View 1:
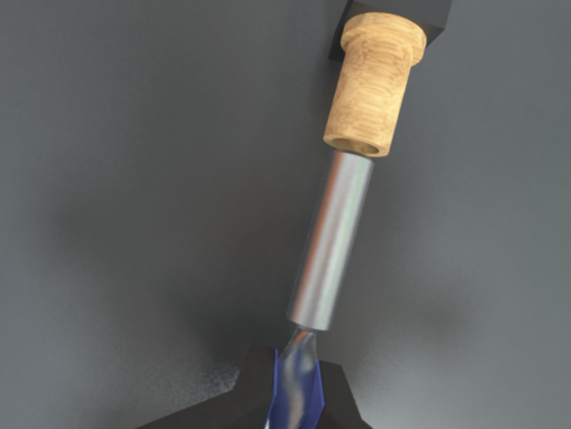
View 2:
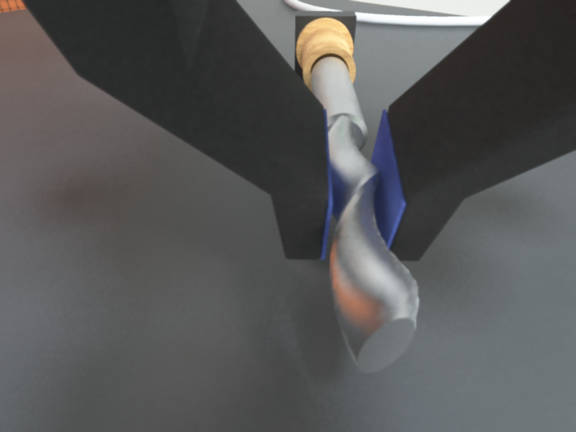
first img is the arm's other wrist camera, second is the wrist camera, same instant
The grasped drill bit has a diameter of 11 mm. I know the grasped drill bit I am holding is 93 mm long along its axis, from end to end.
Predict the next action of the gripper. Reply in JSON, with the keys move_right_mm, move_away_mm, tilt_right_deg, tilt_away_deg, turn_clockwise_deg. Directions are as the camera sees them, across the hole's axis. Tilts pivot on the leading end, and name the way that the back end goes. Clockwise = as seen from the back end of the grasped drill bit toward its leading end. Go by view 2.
{"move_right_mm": 0.1, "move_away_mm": 0.3, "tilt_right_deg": 0, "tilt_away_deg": 0, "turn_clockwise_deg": 0}
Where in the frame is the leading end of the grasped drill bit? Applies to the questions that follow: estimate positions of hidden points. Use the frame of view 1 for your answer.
(352, 155)
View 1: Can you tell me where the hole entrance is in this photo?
(355, 146)
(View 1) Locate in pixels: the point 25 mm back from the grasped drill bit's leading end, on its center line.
(325, 256)
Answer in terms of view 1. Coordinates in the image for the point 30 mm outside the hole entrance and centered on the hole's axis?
(323, 267)
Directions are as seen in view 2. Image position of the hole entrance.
(329, 73)
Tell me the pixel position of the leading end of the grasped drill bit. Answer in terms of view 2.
(329, 75)
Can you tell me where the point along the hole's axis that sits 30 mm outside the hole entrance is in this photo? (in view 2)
(337, 113)
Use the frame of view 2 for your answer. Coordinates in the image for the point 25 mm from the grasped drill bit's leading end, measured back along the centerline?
(336, 108)
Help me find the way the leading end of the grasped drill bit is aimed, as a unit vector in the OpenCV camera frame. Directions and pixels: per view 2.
[0.02, -0.61, 0.79]
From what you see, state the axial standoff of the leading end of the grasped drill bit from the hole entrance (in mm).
2 mm
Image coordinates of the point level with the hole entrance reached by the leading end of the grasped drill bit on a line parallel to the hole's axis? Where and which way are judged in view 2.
(329, 72)
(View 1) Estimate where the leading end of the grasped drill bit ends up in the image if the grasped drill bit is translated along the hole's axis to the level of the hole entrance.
(354, 145)
